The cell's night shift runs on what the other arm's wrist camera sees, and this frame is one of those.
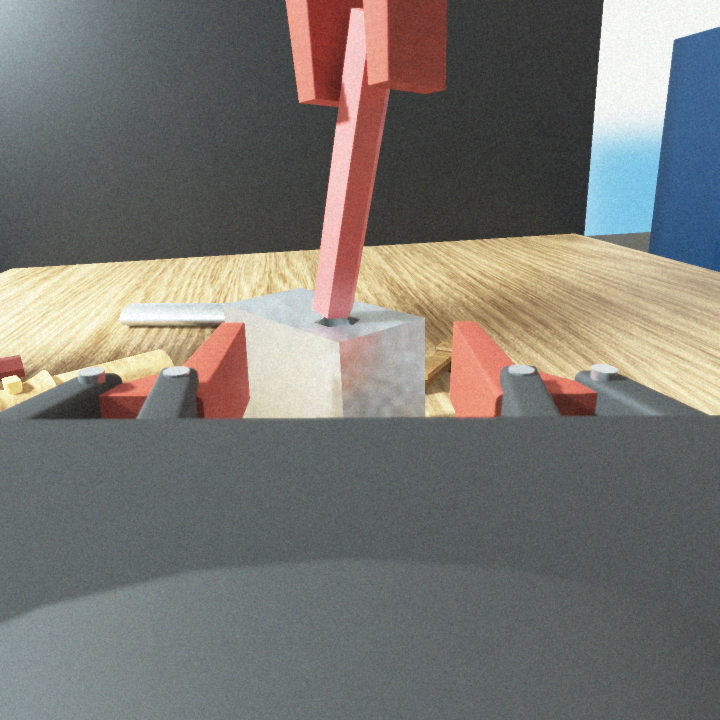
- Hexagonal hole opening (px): (337, 320)
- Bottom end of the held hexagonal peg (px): (332, 308)
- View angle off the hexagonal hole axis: 74 degrees
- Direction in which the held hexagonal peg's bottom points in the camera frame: [-0.16, 0.82, 0.54]
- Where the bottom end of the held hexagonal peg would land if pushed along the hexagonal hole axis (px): (333, 319)

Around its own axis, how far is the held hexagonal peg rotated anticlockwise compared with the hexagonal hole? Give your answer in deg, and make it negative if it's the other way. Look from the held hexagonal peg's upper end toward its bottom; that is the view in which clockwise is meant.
8

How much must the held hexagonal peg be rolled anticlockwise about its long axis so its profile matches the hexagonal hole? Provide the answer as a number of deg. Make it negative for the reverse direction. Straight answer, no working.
-8

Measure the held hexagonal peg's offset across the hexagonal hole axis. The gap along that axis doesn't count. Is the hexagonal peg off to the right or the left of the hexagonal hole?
It's off to the left.

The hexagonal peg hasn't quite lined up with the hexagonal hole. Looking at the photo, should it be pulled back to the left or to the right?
It should be pulled back to the right.

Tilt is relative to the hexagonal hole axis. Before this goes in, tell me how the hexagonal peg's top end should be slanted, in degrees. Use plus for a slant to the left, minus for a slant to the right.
+10°

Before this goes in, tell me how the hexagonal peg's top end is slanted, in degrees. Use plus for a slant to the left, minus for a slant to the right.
-10°

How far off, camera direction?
2 mm too far from the camera.

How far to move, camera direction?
2 mm toward the camera.

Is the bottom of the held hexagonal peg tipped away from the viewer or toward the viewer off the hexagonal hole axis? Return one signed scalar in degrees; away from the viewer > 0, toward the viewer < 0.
15

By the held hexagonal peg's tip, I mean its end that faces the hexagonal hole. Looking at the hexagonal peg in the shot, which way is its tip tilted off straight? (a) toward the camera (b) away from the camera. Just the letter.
b
